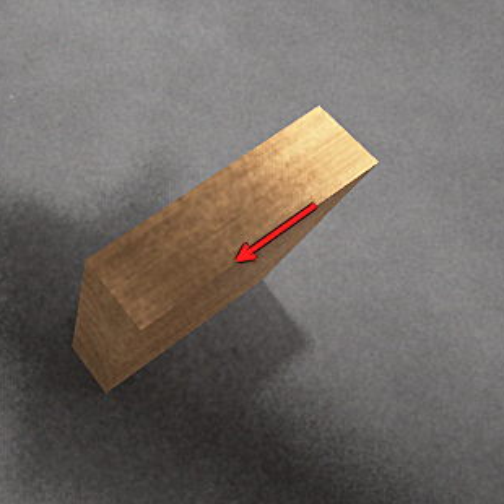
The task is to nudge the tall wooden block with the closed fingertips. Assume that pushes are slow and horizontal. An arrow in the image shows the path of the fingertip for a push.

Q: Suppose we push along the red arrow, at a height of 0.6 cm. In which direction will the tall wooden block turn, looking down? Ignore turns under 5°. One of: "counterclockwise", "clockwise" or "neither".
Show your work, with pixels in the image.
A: The push goes from (314, 206) to (239, 258).
In the image, it goes mostly left.
The center of mass is at (195, 272). Projected to the push's height, it's at (172, 307).
The push's line passes through the center of mass.
Pushing left, through the center of mass, slides it with almost no turn.
Answer: neither
